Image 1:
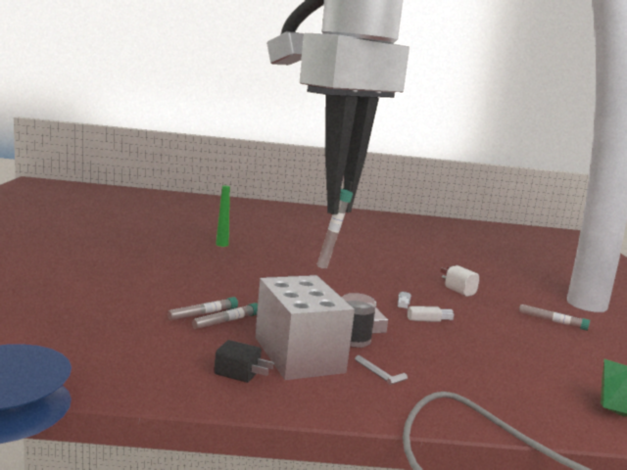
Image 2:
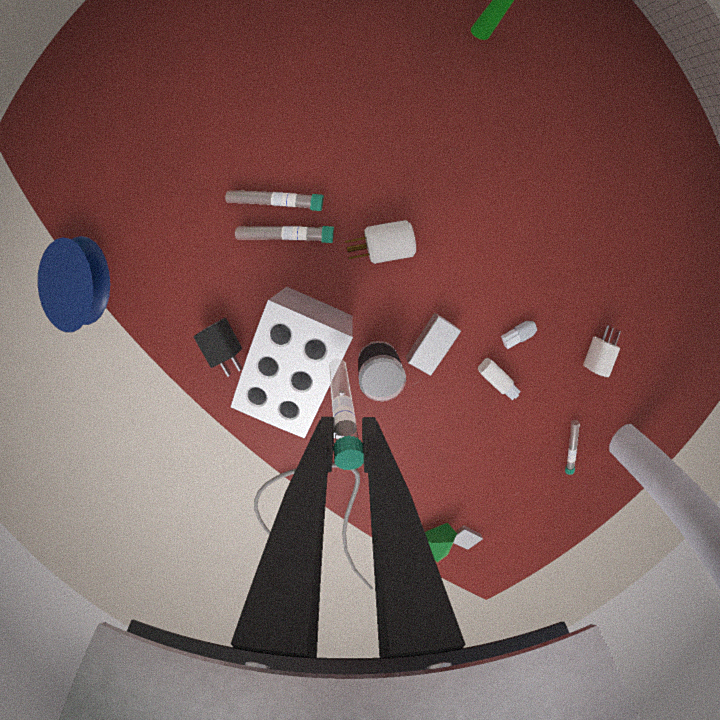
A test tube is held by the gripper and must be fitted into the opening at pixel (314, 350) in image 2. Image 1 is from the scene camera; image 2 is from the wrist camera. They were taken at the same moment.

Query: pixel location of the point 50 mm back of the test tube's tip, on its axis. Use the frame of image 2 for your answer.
(344, 417)
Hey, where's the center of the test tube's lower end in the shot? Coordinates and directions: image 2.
(337, 365)
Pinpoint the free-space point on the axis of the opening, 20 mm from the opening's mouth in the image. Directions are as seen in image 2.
(311, 361)
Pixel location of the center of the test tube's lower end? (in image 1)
(321, 266)
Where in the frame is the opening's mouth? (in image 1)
(306, 282)
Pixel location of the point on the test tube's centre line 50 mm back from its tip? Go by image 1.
(336, 219)
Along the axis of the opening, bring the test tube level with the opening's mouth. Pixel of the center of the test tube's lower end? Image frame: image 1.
(320, 281)
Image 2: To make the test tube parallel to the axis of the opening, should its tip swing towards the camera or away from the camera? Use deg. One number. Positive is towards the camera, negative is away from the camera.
-8
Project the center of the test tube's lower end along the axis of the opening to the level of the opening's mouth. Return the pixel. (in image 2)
(338, 356)
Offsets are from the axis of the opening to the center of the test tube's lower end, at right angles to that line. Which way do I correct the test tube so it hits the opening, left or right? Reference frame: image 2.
left
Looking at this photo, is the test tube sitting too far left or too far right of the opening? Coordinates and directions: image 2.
It's sitting too far right.
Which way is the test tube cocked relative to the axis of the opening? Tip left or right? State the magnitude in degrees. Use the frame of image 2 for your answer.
left, 8 deg
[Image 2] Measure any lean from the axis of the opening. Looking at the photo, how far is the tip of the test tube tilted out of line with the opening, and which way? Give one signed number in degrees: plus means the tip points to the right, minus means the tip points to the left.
-8°
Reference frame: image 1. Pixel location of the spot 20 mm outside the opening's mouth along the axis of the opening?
(308, 263)
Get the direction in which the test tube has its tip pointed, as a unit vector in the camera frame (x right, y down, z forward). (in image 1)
[-0.28, 0.91, 0.30]
